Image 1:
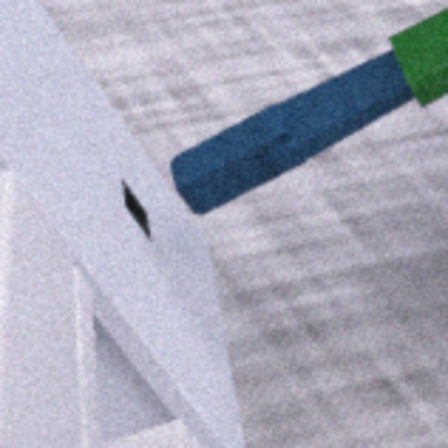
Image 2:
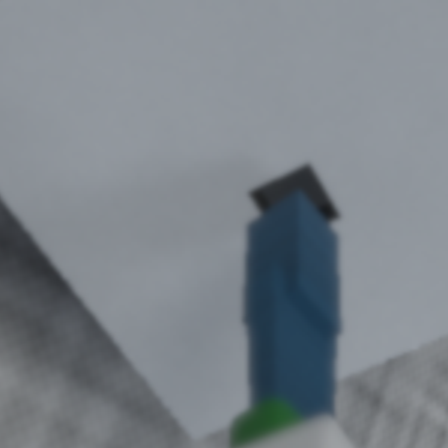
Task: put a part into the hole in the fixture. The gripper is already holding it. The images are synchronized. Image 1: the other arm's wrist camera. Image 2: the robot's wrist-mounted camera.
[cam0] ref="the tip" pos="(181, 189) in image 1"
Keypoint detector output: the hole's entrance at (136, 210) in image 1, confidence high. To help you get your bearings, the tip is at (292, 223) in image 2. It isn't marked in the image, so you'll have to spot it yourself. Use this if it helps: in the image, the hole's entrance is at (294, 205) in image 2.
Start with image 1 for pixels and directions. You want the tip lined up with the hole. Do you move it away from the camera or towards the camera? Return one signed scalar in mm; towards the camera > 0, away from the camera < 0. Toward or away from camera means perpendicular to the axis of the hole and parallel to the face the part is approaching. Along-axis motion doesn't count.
-2.2
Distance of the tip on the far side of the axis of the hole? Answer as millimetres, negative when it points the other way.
-2.2
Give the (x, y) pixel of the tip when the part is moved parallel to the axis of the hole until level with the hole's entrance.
(134, 214)
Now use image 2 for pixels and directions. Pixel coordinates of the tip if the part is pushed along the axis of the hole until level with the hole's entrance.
(293, 182)
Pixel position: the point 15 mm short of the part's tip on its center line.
(292, 337)
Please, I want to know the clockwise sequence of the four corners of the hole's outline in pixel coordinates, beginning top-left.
(250, 193), (308, 165), (338, 216), (282, 242)
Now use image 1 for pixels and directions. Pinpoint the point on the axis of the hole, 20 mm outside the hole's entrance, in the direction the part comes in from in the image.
(291, 129)
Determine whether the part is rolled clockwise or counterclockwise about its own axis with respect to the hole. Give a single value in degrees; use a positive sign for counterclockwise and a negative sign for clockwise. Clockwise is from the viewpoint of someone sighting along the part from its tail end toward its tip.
9
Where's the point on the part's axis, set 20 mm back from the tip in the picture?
(341, 105)
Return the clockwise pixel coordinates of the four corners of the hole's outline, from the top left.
(123, 180), (146, 212), (150, 240), (126, 207)
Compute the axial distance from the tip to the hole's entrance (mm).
6.3
